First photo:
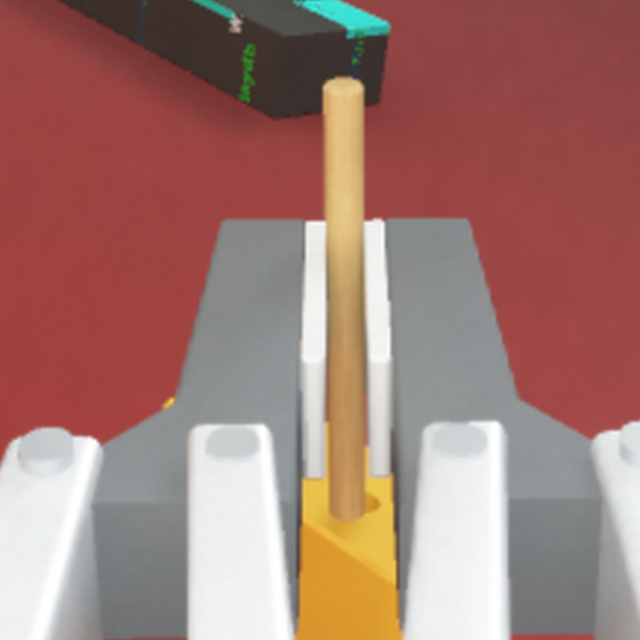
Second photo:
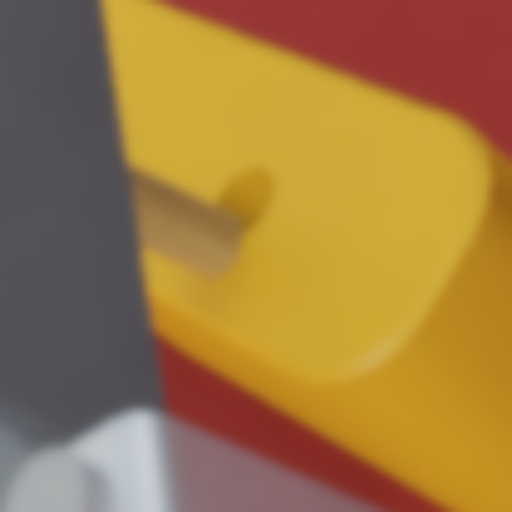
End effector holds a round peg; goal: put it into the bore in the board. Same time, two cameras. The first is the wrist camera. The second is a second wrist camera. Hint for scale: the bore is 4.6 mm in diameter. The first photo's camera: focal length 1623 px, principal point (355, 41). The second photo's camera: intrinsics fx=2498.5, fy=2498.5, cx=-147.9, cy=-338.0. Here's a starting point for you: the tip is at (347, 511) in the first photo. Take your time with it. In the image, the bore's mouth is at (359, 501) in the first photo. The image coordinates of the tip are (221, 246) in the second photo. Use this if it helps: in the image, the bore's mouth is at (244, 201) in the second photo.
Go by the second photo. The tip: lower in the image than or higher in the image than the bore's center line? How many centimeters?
0.29 cm lower
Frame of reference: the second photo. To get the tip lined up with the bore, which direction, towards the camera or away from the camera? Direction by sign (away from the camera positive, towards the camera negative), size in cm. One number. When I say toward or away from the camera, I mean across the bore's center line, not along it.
0.14
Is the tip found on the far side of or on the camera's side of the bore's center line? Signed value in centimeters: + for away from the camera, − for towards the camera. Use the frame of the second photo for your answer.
-0.14
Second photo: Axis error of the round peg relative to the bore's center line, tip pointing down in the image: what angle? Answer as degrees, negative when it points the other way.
-10
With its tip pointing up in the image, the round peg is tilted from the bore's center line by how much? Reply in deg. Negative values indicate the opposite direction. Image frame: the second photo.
10
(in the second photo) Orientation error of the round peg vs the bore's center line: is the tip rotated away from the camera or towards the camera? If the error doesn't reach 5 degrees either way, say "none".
none
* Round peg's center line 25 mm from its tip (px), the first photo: (345, 317)
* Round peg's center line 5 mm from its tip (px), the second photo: (160, 216)
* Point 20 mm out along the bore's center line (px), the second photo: (25, 25)
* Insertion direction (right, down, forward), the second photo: [0.69, 0.59, 0.42]
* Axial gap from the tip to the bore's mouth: 0.05 cm
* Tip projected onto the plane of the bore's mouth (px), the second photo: (226, 250)
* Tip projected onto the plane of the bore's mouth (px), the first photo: (347, 514)
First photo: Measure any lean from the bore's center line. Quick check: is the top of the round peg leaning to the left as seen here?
Yes.
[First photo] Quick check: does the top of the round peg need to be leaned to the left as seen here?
No.
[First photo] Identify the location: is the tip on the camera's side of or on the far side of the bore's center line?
Camera's side
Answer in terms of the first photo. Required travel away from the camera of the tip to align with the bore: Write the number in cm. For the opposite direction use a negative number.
0.30
